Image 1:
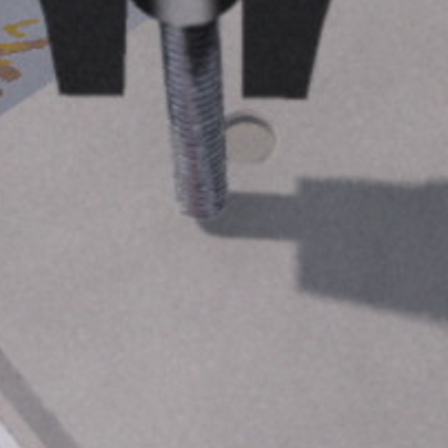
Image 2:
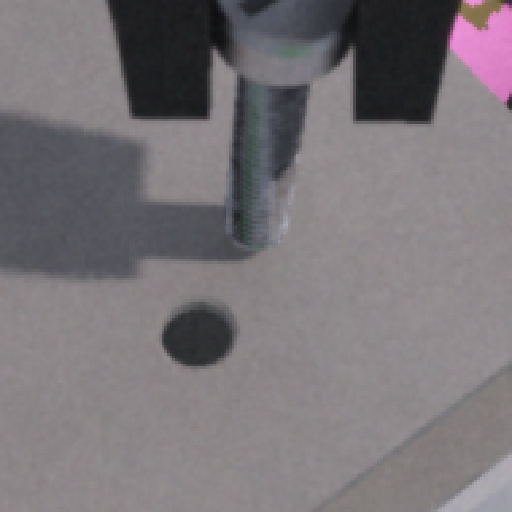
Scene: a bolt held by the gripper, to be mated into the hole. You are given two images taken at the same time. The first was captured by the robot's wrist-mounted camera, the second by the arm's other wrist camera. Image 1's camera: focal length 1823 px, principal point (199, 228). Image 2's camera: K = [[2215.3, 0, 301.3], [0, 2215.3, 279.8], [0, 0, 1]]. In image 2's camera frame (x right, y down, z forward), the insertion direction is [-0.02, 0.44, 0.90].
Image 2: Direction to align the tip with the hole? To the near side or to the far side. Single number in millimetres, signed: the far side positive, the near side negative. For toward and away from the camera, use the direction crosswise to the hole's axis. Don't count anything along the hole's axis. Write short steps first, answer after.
Image 2: tip at (255, 222), hole at (196, 331)
Image 1: tip at (202, 199), hole at (247, 137)
Let g be the gap along the axis, d the offset away from image 2's camera, and s the offset to the right in image 2
s ≈ 5.7 mm
In image 2 it looks 9.6 mm out along the axis: 0.42 g + 0.91 d - 0.03 s = 9.6
In image 1 it looks -7.2 mm out along the axis: 0.51 g - 0.85 d - 0.1 s = -7.2
Solving: g = 2.8 mm, d = 9.5 mm
Final answer: -9.5
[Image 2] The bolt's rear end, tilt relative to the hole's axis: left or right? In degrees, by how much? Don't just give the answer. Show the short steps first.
Tip at (255, 222)
30 mm back along its center line: (275, 69)
If it were straight, that would be at (254, 47)
The difference has a component of 19.9 px right
At about 12.7 px/mm, that's 19.9 / 12.7 = 1.6 mm
Its rear end leans asin(1.6 / 30) = 3° that way, so its tip points left
Final answer: 3° right
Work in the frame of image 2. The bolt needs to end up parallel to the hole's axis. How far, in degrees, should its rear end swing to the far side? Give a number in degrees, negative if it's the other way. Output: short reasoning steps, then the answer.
If it were straight, the bolt would be seen about 27° from end-on
It's seen about 24° from end-on
Its rear end leans 27 - 24 = 3° to the near side, so its tip points to the far side
Final answer: 3
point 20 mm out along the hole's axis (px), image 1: (255, 39)
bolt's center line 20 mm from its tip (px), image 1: (194, 92)
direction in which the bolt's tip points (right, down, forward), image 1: [0.04, 0.53, 0.85]
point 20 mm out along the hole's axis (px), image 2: (190, 230)
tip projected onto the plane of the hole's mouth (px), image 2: (255, 236)
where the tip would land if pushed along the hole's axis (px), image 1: (201, 211)
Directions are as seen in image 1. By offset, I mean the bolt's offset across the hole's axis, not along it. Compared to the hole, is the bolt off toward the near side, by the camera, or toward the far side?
Toward the near side, 9.9 mm.
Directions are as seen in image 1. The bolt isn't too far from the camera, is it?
No, it isn't.
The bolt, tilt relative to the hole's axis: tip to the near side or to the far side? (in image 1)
near side
